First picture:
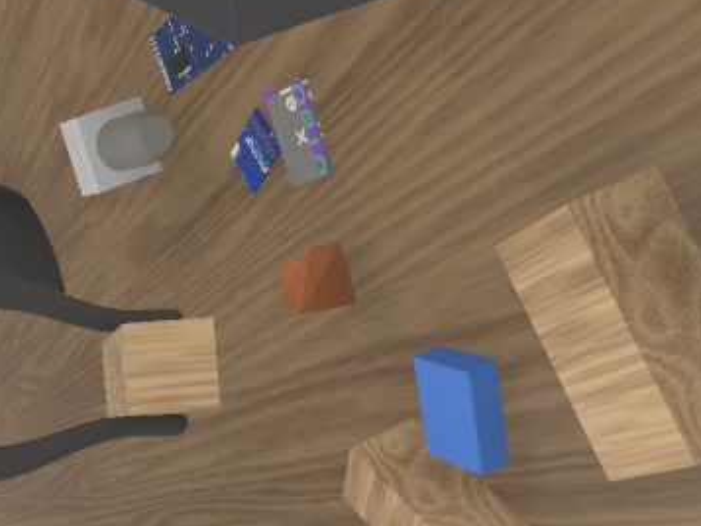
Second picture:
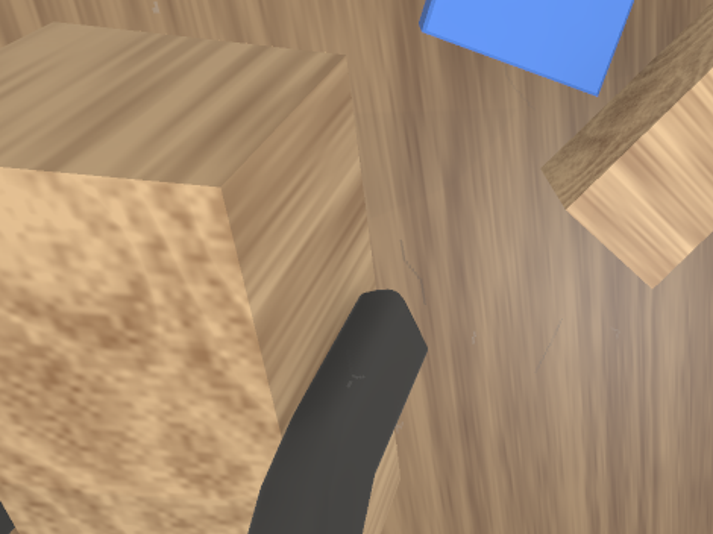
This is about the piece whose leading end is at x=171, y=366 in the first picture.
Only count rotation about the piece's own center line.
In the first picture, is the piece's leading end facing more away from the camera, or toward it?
Toward
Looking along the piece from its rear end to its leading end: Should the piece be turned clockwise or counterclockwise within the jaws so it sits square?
Counterclockwise
